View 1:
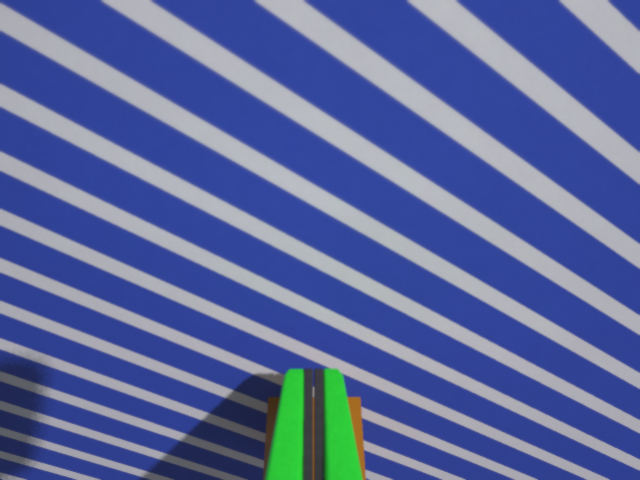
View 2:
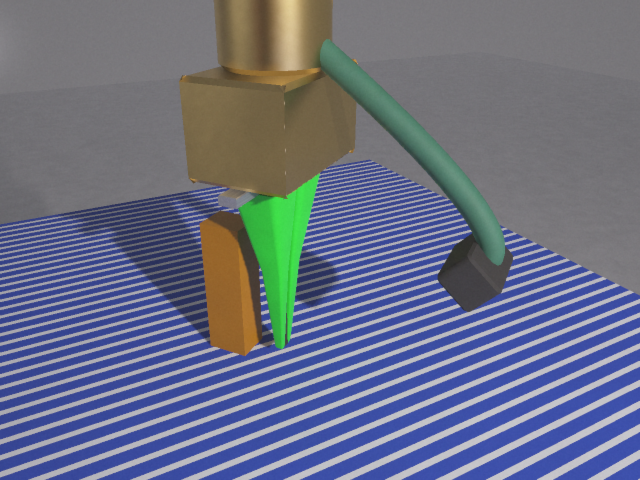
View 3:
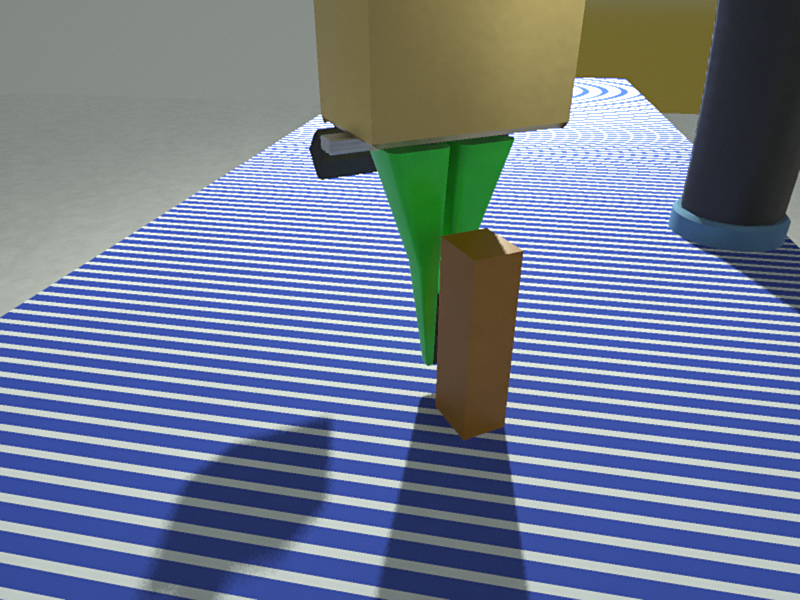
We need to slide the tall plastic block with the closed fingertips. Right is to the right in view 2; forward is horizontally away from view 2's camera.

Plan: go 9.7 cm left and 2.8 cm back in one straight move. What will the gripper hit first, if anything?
The tall plastic block
